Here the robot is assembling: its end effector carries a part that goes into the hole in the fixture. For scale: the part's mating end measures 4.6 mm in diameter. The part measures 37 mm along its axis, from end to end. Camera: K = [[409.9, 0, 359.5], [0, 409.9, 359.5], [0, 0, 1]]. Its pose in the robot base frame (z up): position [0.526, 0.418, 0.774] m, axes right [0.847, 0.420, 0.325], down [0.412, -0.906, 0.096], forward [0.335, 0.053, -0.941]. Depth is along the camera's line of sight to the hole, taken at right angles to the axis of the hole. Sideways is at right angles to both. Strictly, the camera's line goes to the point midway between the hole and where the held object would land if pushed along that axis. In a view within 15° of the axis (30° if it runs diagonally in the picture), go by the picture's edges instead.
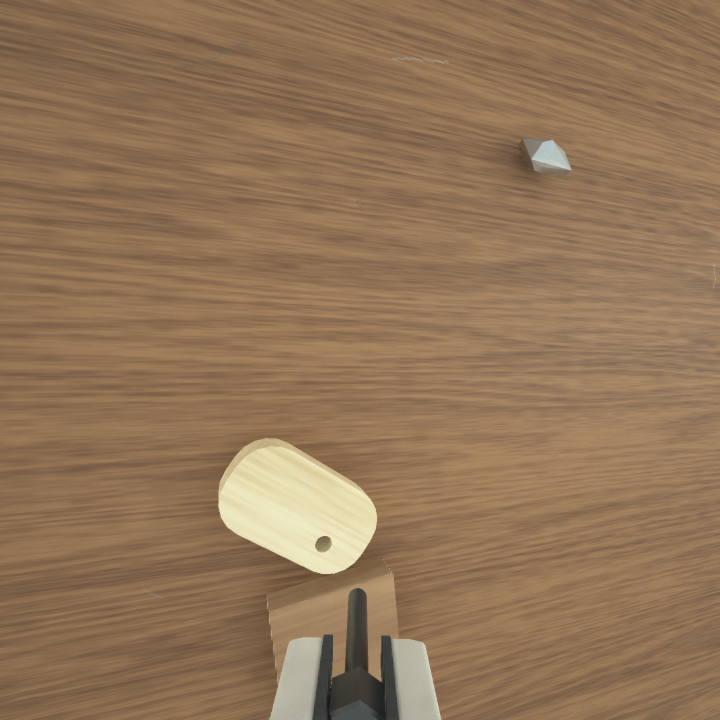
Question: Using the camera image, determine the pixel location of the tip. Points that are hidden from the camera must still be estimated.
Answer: (357, 595)
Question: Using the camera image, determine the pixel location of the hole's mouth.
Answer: (323, 544)
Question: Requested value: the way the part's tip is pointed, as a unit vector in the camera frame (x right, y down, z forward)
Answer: [0.00, -0.03, 1.00]
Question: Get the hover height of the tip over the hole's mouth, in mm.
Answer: 31.4 mm
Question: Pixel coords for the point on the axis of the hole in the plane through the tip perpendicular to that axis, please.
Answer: (353, 609)
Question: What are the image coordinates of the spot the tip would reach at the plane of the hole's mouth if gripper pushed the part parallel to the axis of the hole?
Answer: (326, 533)
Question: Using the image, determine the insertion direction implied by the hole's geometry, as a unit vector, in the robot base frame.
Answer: [0.00, 0.00, -1.00]
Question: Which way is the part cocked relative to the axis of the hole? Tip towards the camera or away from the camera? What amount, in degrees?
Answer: Away, 11.8°
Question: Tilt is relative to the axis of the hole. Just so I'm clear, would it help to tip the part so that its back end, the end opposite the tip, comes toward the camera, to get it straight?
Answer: No
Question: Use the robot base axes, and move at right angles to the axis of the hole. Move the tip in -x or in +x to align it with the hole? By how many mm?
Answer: +x, 0.6 mm
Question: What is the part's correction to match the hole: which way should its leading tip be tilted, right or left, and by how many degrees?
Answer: Left, 15.8 degrees
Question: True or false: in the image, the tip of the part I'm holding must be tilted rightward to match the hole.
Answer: False
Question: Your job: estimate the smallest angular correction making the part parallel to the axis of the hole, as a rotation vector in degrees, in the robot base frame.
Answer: [-5, 19, 0]
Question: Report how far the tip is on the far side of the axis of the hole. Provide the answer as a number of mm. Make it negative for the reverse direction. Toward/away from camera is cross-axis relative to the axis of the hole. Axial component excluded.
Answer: -2.7
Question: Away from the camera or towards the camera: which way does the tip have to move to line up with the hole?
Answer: Away
